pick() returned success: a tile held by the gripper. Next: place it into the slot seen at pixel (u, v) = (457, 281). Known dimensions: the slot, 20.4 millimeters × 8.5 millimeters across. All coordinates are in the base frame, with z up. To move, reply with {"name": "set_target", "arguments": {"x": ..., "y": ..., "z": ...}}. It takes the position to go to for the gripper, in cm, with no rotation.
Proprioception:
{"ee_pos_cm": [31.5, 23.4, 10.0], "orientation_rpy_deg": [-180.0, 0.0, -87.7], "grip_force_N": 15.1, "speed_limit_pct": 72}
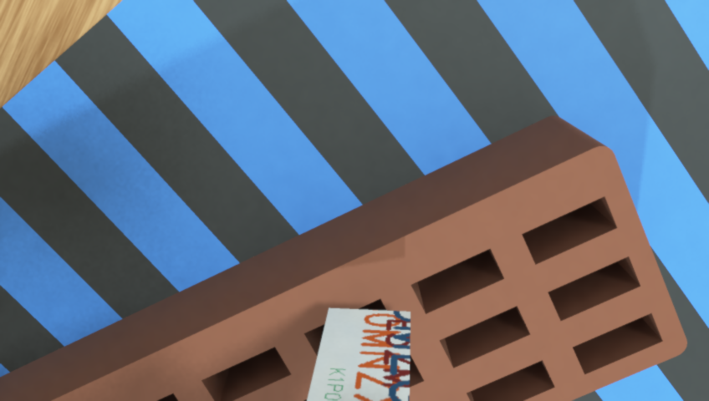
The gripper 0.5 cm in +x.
{"name": "set_target", "arguments": {"x": 32.0, "y": 23.4, "z": 10.0}}
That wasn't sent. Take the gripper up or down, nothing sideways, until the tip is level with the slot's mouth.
{"name": "set_target", "arguments": {"x": 31.5, "y": 23.4, "z": 9.2}}
